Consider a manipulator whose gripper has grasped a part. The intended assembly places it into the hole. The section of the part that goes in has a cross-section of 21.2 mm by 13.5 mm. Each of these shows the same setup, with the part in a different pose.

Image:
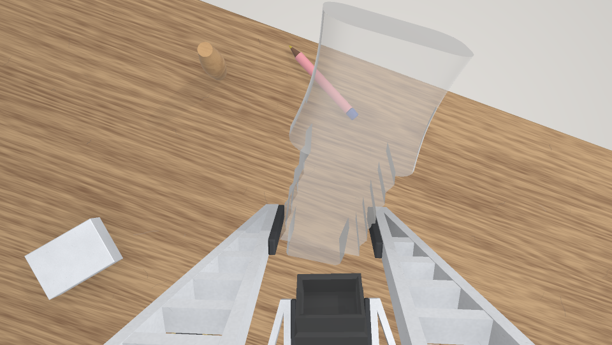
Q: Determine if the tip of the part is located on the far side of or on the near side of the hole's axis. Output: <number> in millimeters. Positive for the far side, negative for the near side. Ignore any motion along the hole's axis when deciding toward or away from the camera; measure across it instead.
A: 5.1
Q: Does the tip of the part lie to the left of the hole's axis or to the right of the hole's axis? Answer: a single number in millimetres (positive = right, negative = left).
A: -5.8
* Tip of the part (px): [312, 248]
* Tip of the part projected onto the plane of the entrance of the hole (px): [315, 285]
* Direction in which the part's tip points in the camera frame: [-0.25, 0.79, 0.57]

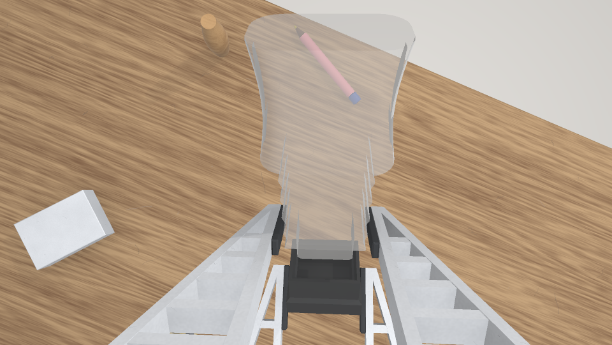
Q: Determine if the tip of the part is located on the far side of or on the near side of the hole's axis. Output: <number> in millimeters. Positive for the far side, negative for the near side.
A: 0.0
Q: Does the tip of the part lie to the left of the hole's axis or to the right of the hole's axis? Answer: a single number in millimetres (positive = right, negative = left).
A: 0.0
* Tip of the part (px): [324, 246]
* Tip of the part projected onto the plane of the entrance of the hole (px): [324, 259]
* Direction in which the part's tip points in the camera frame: [0.02, 0.74, 0.67]

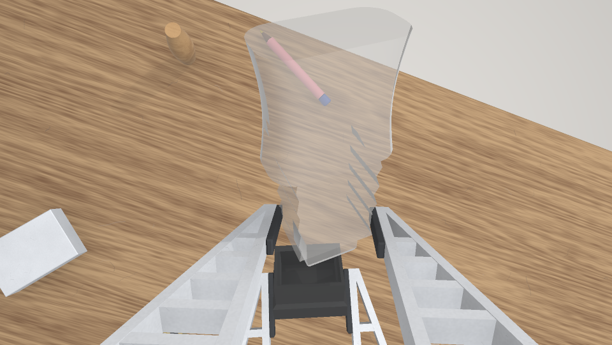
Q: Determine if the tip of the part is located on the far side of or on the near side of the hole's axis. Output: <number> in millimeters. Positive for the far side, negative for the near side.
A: 0.3
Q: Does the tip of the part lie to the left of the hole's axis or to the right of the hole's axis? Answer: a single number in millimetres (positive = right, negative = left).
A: 6.9
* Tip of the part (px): [324, 246]
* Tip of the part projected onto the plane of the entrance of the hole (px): [324, 264]
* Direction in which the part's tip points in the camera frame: [0.02, 0.74, 0.67]

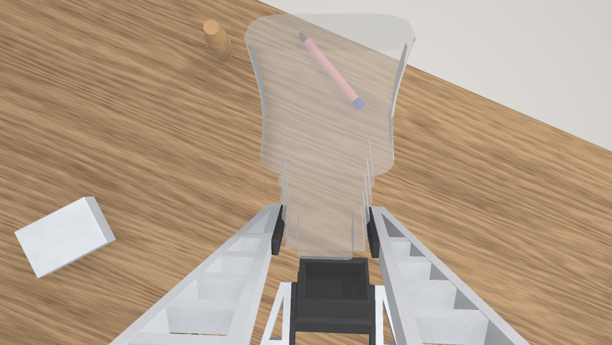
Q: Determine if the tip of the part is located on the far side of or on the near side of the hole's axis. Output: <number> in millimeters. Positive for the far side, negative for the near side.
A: 7.2
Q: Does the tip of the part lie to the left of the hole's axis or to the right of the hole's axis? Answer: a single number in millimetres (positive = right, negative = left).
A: -4.0
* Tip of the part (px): [324, 246]
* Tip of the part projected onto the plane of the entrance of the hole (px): [324, 262]
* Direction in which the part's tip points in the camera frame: [0.02, 0.74, 0.67]
